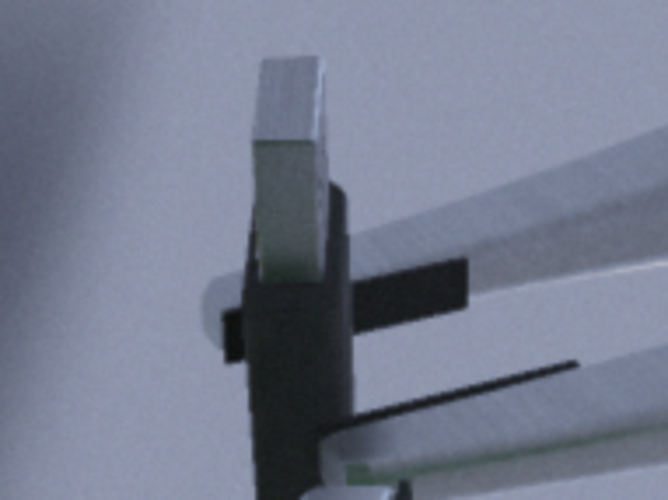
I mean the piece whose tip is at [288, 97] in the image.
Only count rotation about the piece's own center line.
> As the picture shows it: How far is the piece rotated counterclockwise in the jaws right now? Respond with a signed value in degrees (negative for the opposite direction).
-27
